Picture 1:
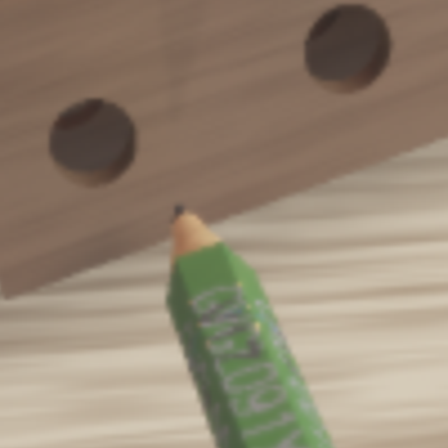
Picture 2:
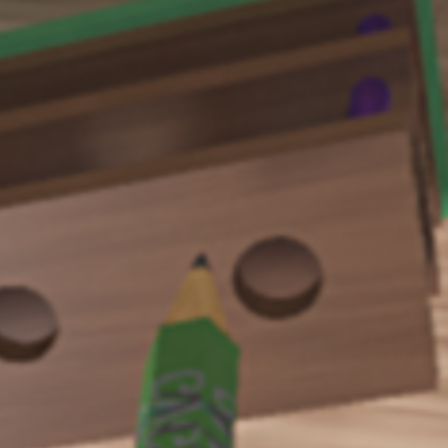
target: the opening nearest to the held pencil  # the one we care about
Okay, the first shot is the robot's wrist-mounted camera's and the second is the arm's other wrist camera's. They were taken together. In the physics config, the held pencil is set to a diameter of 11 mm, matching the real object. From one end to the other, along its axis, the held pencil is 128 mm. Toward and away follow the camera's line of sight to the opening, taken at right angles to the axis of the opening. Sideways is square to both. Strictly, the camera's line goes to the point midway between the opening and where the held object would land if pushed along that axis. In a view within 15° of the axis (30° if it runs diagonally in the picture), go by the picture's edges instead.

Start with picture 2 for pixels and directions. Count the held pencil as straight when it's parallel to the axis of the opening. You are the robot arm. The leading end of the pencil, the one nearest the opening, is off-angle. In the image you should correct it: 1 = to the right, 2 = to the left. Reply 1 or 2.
1
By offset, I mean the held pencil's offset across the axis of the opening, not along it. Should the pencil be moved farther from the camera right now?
Yes
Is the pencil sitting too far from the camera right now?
No
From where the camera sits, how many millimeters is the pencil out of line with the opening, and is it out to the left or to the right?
9.6 mm, to the left
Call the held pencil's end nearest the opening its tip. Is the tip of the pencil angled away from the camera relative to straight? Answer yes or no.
yes
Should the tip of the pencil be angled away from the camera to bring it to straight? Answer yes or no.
no
